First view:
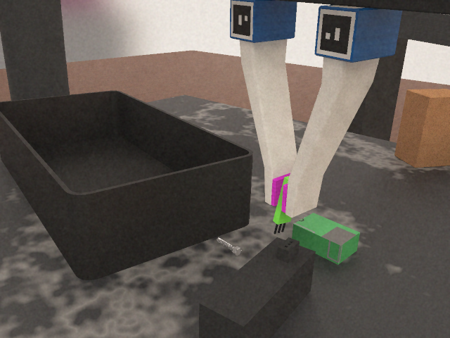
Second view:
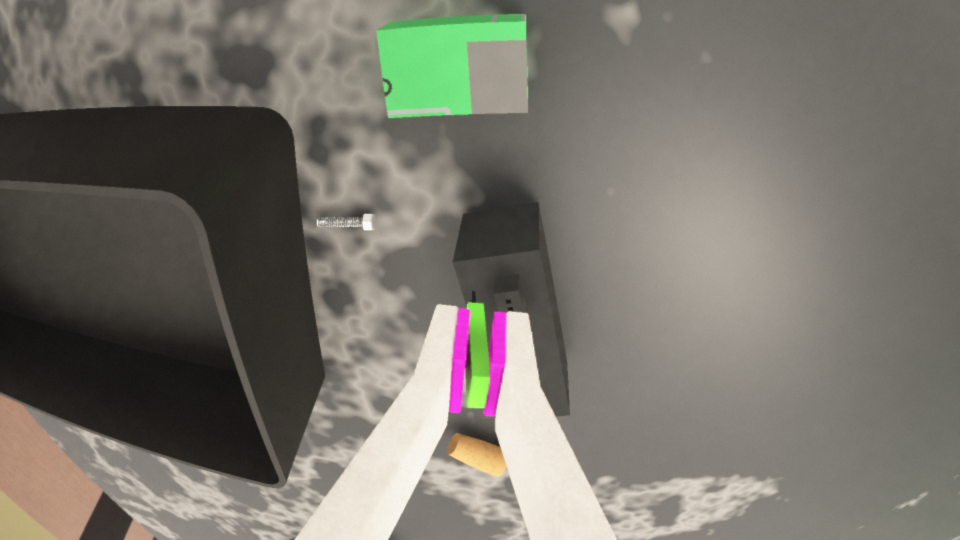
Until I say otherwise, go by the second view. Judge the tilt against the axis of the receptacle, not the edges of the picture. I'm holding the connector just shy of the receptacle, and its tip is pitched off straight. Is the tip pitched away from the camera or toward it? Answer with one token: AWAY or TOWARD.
AWAY
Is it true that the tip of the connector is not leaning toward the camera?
Yes
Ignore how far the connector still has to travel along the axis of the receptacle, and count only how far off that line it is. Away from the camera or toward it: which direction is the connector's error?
Toward the camera.
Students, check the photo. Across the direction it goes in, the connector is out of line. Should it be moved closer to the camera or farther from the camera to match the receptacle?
Farther
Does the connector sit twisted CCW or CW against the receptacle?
It sits twisted 20.4° CW.
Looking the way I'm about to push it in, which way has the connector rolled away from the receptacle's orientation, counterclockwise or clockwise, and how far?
Clockwise, 20.4°.
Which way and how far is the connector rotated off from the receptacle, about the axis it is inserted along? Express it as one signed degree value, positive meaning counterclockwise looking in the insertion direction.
-20.4°
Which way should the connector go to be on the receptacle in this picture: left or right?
right
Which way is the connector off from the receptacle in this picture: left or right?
left
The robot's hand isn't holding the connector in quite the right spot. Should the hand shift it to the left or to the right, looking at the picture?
It should shift it to the right.
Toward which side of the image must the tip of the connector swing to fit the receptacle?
Right
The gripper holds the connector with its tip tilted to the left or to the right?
The tip is tilted to the left.
